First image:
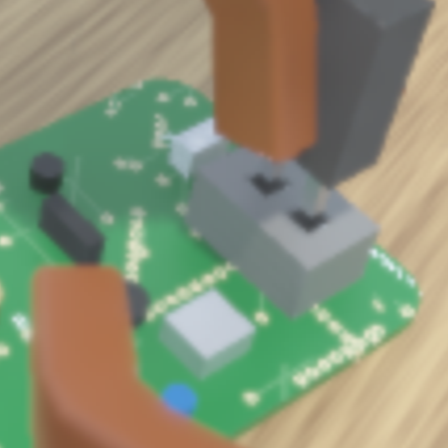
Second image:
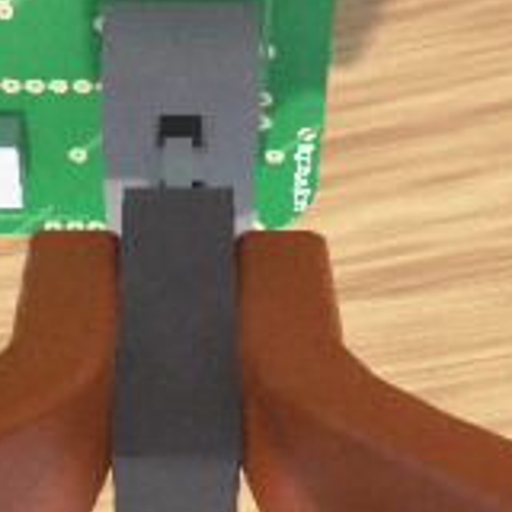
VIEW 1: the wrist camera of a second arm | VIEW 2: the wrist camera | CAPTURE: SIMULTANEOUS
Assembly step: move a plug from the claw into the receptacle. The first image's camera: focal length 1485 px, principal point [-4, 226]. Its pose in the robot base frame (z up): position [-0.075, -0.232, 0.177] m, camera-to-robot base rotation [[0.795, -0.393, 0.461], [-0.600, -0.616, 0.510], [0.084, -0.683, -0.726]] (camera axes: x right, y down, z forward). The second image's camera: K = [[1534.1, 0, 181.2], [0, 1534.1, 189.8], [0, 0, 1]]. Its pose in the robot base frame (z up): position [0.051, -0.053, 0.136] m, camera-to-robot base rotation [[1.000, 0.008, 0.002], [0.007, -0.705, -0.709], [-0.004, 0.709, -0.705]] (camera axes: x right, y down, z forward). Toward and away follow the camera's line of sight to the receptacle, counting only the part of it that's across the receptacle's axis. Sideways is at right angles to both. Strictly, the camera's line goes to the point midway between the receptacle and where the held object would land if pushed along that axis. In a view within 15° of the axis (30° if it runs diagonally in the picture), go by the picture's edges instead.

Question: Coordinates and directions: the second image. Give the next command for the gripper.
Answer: It's lined up and straight, so push it straight in.

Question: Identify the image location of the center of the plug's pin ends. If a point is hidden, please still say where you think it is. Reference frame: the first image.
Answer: [290, 190]

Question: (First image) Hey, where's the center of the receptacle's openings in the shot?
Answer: [288, 198]

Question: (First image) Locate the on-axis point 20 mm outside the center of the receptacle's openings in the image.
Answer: [323, 86]

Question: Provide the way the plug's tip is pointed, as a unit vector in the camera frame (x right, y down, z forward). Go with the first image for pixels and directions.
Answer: [-0.08, 0.69, 0.72]

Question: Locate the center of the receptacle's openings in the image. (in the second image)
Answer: [180, 167]

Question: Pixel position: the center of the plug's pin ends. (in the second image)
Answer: [178, 180]

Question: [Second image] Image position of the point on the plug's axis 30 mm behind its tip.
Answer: [176, 457]

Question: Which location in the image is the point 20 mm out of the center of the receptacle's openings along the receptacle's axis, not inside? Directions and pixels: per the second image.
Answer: [178, 340]

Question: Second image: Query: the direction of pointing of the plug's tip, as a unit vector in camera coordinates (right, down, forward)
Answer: [0.00, -0.71, 0.71]

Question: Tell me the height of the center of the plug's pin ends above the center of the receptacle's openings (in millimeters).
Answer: 1.6 mm

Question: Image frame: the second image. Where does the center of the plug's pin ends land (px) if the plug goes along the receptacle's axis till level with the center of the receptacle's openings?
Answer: [178, 167]

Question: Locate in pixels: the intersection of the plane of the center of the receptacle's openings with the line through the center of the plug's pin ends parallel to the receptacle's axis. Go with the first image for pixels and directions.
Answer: [287, 198]

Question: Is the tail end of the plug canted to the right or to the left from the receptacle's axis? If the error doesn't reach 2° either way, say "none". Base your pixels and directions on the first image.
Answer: none
